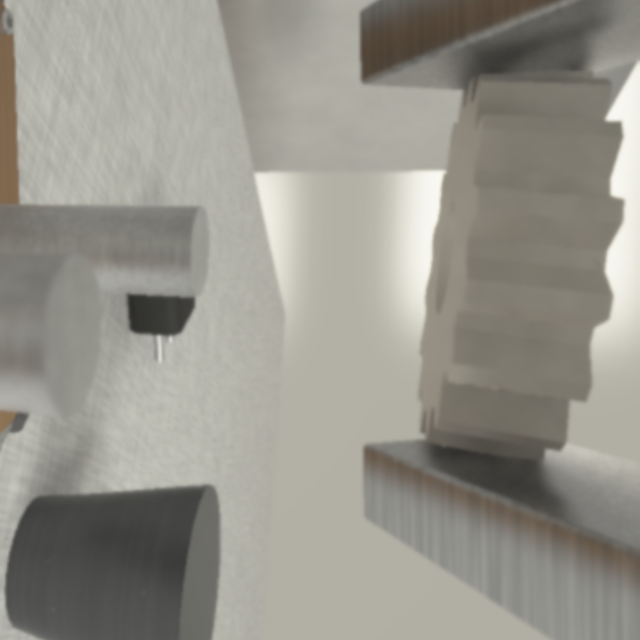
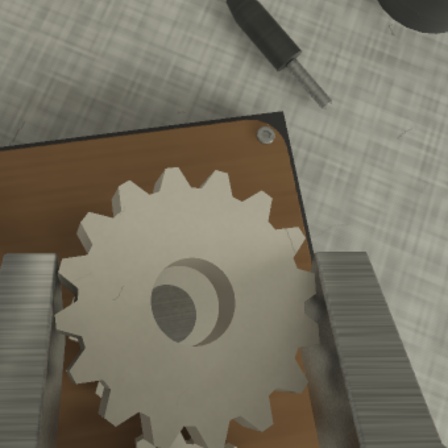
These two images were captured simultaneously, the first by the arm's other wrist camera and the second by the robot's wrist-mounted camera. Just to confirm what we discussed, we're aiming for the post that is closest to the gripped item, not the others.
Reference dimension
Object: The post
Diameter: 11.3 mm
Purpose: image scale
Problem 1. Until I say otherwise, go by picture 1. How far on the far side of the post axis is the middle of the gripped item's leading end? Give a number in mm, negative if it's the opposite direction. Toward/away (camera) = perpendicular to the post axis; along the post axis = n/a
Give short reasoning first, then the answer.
Leading end at (445, 257), post at (200, 251)
Gap along the axis ≈ 27.3 mm
Pushed straight on, it lands at (199, 250)
Its miss has a component of 0.7 px closer to the camera
Scale that way ≈ 1.6 px/mm
Offset = 0.7 / 1.6 = 0.4 mm
Answer: -0.4
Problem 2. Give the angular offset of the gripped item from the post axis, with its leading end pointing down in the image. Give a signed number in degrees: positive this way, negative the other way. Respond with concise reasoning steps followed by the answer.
Leading end at (445, 257)
10 mm back along its center line: (549, 268)
If it were straight, that would be at (549, 260)
The difference has a component of 7.9 px down in the image
At about 9.45 px/mm, that's 7.9 / 9.45 = 0.8 mm
Its back end leans asin(0.8 / 10) = 5° that way, so its leading end points up in the image
Answer: -5
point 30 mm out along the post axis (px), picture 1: (471, 259)
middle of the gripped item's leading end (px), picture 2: (180, 306)
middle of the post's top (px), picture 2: (167, 314)
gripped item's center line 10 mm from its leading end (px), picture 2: (192, 301)
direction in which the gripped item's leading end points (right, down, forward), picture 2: [-0.15, 0.32, 0.93]
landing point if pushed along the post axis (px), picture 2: (166, 316)
